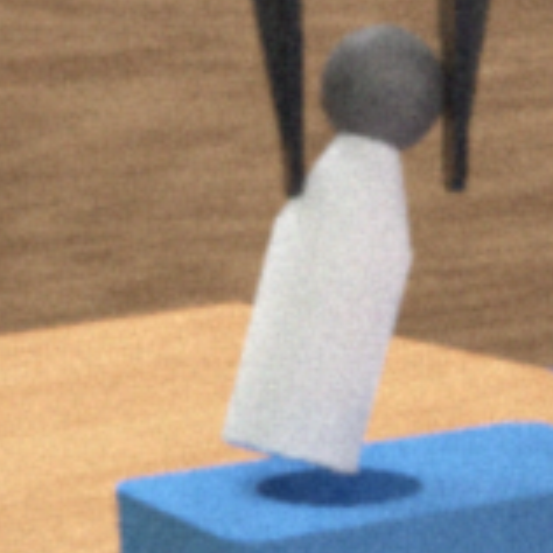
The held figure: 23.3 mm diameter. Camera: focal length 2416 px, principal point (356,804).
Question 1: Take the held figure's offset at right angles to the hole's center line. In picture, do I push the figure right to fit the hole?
Yes

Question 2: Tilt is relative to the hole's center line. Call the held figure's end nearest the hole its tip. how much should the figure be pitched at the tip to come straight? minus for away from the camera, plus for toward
-14°

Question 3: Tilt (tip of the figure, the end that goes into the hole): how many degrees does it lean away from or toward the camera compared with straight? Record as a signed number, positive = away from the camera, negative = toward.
-14°

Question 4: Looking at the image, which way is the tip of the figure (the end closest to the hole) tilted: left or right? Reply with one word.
left

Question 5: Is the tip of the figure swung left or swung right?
It's swung left.
